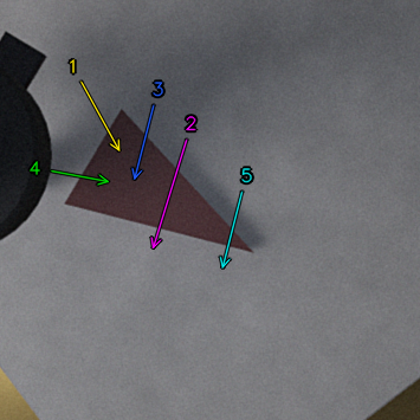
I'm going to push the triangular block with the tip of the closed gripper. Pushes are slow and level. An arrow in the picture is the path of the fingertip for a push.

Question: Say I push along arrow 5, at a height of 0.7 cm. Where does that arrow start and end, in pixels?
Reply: From [242, 191] to [222, 267]

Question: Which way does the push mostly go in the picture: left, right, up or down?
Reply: down

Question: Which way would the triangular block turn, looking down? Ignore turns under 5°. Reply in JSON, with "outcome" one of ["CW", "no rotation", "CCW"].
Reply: {"outcome": "CW"}
